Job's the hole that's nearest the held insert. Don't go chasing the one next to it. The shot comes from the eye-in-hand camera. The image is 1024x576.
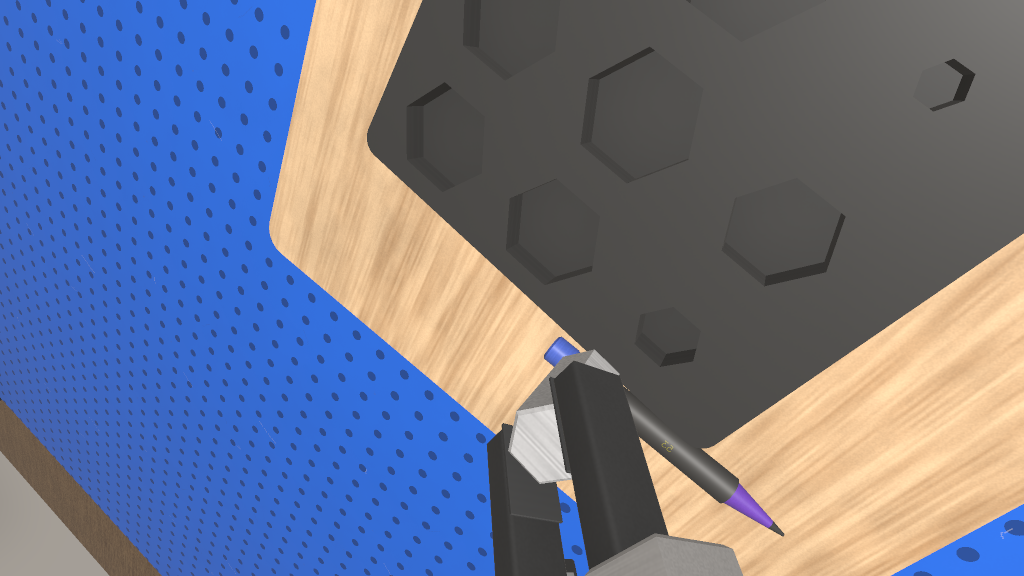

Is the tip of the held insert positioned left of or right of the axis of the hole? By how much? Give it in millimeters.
18.2 mm left
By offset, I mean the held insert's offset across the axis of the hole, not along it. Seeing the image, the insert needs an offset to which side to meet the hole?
The right
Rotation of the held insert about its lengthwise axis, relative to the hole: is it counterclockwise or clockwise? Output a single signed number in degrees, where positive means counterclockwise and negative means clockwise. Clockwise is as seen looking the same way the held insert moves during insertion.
-2
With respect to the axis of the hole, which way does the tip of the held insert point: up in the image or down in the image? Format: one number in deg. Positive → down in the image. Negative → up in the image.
11
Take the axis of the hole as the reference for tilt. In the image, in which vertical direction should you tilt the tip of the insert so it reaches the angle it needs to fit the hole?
Up
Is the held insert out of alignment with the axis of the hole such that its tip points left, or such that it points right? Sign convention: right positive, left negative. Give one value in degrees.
-8
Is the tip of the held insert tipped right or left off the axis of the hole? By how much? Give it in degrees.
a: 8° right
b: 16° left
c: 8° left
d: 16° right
c
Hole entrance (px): (666, 337)
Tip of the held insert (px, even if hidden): (587, 379)
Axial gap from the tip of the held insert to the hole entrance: 37.2 mm
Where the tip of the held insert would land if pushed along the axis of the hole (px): (619, 335)
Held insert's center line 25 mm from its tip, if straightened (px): (559, 419)
